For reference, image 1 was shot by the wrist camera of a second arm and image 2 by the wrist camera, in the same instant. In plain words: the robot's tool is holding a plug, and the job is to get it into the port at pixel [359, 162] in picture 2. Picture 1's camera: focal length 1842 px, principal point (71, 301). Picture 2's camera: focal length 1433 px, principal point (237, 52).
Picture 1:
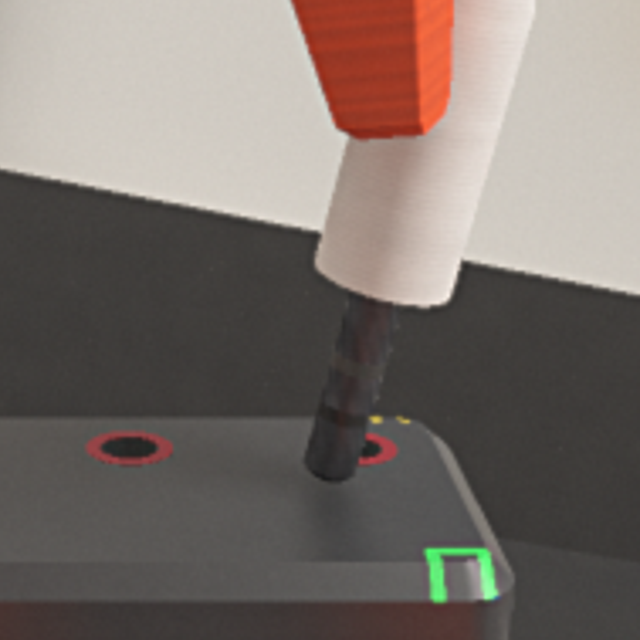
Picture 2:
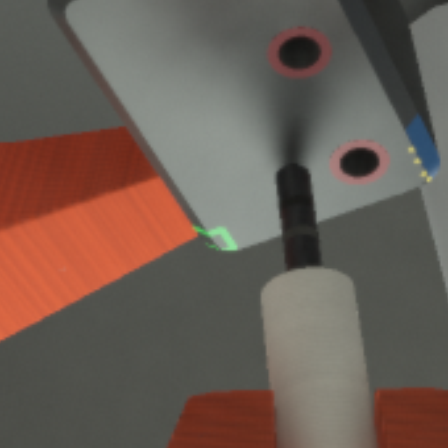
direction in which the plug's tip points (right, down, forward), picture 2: [-0.08, -0.76, 0.65]
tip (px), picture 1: (327, 473)

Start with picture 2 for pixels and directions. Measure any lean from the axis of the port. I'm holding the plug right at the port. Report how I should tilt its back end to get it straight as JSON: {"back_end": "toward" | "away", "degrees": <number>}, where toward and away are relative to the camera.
{"back_end": "toward", "degrees": 11.9}

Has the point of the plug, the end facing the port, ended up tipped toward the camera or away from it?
Toward the camera
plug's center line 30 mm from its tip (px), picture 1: (451, 32)
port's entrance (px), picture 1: (353, 448)
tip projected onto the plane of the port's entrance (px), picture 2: (291, 165)

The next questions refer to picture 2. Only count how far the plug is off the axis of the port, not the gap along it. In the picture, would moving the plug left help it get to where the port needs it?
No
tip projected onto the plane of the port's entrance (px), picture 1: (326, 484)
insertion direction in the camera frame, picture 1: [0.00, 0.95, 0.31]

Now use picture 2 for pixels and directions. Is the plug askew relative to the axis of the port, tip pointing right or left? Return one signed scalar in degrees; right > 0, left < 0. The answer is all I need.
-0.6
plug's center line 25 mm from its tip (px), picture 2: (321, 400)
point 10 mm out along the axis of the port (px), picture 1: (360, 310)
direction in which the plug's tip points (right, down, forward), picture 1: [-0.20, 0.92, 0.35]
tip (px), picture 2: (292, 170)
